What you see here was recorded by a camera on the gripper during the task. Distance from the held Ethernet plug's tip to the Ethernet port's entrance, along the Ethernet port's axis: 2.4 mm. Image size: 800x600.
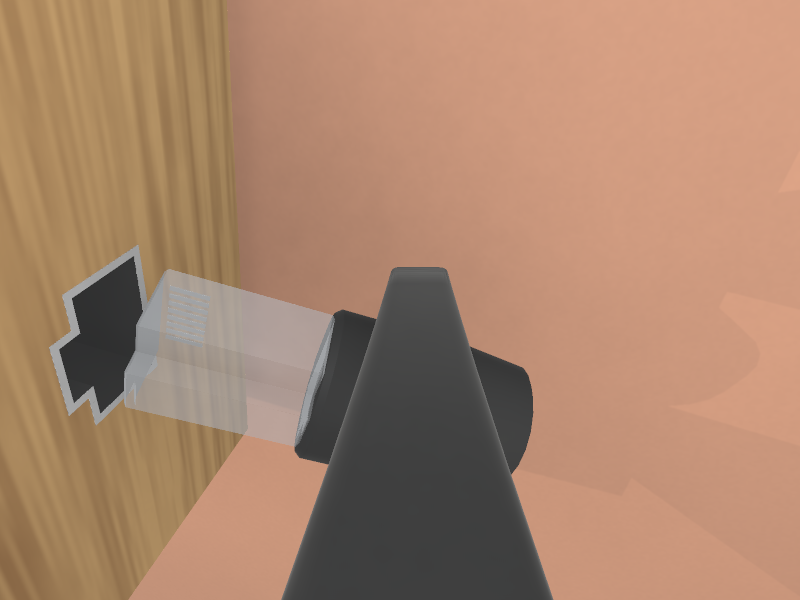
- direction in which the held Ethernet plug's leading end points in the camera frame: [-0.94, -0.28, -0.19]
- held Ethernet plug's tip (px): (148, 338)
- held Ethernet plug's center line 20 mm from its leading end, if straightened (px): (364, 400)
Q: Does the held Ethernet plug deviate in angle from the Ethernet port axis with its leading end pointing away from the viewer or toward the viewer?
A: toward
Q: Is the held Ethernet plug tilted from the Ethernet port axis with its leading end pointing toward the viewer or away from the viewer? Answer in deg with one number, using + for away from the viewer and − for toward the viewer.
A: -20.8
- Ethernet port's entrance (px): (116, 335)
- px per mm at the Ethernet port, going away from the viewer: 7.1
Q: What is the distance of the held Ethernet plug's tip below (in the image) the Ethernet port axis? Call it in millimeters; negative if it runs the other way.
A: 0
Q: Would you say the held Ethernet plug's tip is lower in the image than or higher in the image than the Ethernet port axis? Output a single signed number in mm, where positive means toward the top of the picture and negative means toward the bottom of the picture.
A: 0
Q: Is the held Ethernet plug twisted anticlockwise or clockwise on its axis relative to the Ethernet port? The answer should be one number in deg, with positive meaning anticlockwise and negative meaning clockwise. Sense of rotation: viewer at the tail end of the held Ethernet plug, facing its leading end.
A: +9.8
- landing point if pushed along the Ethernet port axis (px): (124, 332)
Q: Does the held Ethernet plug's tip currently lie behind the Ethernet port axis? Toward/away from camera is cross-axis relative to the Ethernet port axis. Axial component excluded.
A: yes
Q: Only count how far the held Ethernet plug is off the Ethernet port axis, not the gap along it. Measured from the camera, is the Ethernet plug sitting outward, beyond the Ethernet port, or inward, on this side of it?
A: Outward
